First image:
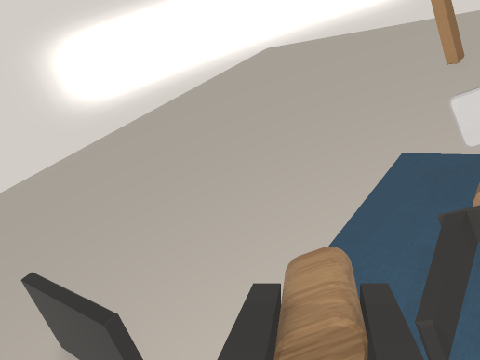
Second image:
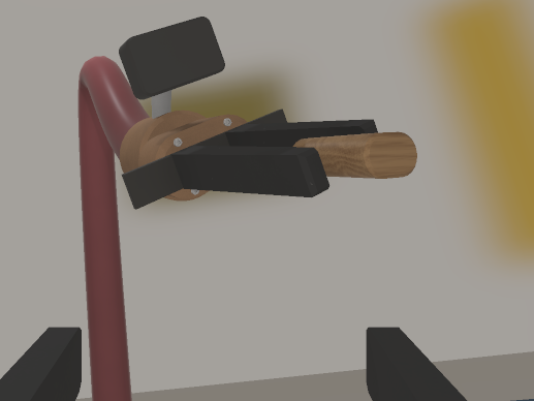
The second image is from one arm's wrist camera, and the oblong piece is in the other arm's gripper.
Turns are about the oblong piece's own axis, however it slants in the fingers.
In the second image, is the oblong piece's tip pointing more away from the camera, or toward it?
Toward
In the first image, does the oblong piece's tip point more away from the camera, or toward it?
Away
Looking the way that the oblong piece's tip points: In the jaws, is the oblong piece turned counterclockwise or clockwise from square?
Counterclockwise
